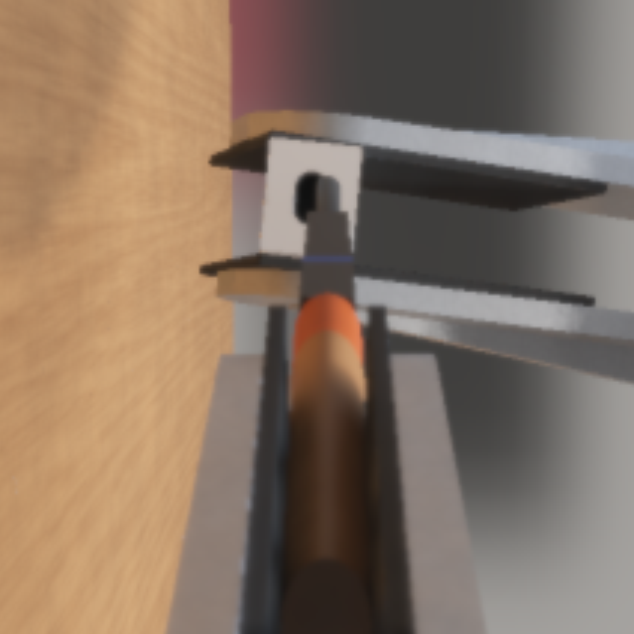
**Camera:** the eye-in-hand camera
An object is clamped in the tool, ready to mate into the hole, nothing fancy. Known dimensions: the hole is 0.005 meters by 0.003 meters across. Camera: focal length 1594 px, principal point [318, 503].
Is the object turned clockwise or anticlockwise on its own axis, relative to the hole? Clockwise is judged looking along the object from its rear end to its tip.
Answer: Anticlockwise
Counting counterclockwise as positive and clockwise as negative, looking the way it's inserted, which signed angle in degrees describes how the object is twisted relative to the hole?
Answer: 6°
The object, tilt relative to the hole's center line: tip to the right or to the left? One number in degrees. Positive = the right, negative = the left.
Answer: +3
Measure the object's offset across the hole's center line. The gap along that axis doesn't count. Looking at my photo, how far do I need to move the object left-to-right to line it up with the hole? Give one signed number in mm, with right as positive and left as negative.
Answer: -1 mm
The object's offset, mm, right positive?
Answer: 1 mm
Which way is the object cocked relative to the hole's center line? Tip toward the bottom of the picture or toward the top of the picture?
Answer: Up
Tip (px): [327, 196]
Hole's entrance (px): [311, 198]
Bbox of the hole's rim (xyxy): [295, 173, 327, 223]
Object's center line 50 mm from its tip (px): [326, 415]
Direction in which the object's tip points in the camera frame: [0.01, -0.47, 0.88]
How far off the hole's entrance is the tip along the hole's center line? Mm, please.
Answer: Unclear from nearly end-on: probably 0 to 8 mm. A look from the side would help.
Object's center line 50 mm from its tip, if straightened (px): [368, 96]
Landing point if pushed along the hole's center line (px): [325, 201]
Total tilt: 25 degrees
